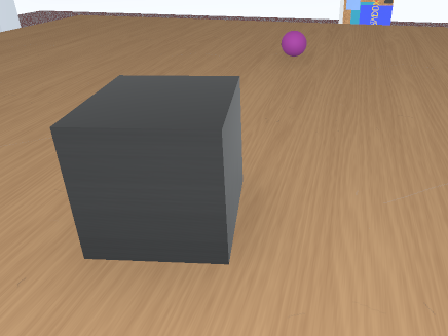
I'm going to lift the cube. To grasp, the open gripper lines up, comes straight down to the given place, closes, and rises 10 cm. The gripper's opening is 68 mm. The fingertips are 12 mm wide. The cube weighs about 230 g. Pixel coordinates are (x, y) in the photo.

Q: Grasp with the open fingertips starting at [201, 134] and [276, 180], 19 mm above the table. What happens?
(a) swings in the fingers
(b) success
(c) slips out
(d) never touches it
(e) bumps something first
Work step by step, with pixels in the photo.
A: Way in: clear.
The fingers overlap it by 45 mm from their tips.
They meet a corner or a slope.
That's too steep for friction to hold.
Answer: c
